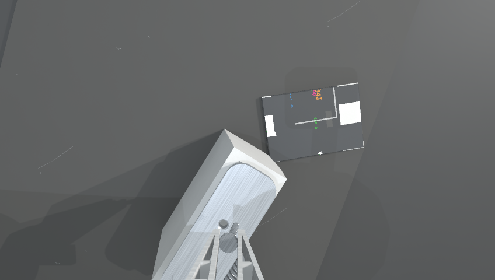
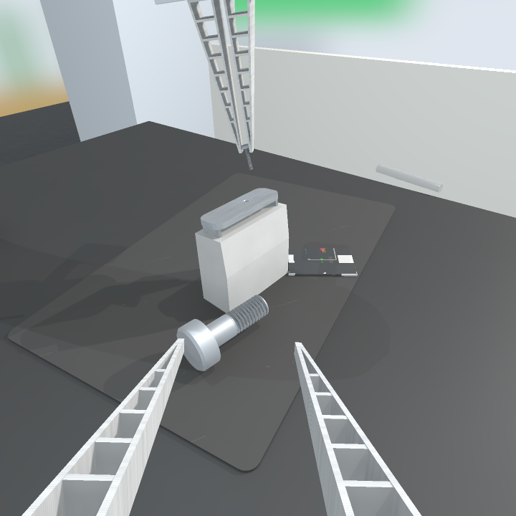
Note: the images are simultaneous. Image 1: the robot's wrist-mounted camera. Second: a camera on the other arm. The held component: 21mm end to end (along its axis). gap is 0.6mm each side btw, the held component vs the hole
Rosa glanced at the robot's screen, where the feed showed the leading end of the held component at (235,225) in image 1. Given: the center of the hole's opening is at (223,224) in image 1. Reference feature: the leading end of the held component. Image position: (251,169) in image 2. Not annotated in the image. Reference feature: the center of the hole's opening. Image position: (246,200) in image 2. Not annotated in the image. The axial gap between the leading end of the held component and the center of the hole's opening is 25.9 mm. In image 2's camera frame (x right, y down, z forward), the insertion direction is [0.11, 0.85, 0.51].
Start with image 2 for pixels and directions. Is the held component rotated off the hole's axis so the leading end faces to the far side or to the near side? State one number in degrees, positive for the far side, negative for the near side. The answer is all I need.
-1
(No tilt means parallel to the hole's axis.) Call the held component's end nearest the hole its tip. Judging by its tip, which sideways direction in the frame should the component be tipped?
Left
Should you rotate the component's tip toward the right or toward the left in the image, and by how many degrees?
Toward the left, 8°
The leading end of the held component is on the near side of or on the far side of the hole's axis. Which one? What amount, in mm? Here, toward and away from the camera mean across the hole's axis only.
Far side, 5.8 mm
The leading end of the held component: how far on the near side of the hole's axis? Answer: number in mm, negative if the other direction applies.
-5.8
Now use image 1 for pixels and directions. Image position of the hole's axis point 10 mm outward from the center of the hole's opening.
(222,231)
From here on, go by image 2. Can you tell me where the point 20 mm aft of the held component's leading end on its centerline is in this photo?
(245,146)
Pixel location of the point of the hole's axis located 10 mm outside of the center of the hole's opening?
(244,190)
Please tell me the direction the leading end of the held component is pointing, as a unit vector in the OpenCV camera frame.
[0.24, 0.84, 0.49]
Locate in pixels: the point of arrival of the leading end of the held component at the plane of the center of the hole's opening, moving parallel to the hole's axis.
(254,197)
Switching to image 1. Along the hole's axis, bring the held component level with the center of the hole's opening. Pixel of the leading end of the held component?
(236,209)
